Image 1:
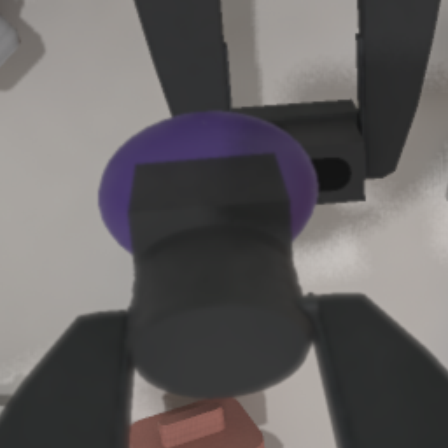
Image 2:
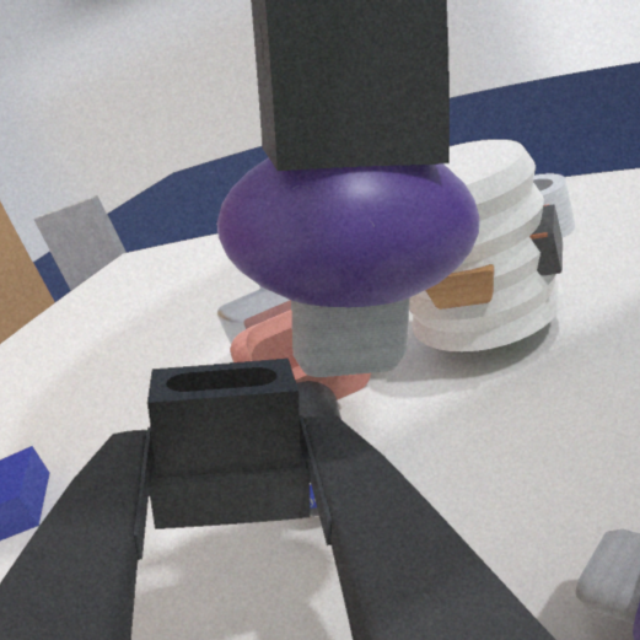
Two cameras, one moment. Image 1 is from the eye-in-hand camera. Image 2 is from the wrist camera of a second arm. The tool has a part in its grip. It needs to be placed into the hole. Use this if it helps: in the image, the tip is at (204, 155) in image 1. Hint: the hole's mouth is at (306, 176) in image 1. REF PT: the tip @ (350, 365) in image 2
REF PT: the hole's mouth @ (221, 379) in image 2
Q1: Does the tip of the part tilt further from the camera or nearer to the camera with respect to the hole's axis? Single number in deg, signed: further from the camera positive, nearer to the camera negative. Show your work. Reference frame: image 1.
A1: If it were straight, the part would be seen about 20° from end-on
It's seen about 17° from end-on
Its rear end leans 20 - 17 = 3° nearer to the camera, so its tip points further from the camera
So: 3

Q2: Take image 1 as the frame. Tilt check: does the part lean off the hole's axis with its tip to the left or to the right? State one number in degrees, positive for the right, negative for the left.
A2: -1

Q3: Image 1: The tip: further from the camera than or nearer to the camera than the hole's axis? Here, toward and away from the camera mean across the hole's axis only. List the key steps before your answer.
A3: Image 1: tip at (204, 155), hole at (306, 176)
Image 2: tip at (350, 365), hole at (221, 379)
Let g be the gap along the axis, d the offset away from image 1's camera, and s the offset to the right in image 1
s ≈ -18.3 mm
In image 1 it looks -9.8 mm out along the axis: 0.38 g + 0.92 d + 0.12 s = -9.8
In image 2 it looks 0.5 mm out along the axis: 0.9 g + 0.43 d - 0.06 s = 0.5
Solving: g = 4.1 mm, d = -10.0 mm
So: nearer

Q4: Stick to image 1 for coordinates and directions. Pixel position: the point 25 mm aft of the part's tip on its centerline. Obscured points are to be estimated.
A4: (208, 199)

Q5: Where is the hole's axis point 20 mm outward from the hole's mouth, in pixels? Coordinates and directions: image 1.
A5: (320, 217)

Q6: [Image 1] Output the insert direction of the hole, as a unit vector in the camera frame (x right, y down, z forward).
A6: [0.00, -0.42, 0.91]

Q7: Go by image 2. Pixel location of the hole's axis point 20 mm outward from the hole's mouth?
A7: (211, 259)

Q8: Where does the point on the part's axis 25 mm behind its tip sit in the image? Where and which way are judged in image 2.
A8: (350, 202)

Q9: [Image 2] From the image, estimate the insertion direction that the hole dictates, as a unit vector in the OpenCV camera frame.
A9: [0.09, 0.90, 0.42]

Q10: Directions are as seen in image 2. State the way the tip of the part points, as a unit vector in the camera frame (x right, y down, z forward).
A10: [0.09, 0.88, 0.47]

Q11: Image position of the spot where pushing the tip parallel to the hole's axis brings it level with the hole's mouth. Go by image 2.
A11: (349, 390)

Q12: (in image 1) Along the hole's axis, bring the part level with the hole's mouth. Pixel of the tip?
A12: (204, 147)

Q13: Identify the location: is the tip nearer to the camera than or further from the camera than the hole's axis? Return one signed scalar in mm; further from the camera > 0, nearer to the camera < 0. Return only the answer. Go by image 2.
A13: -5.4
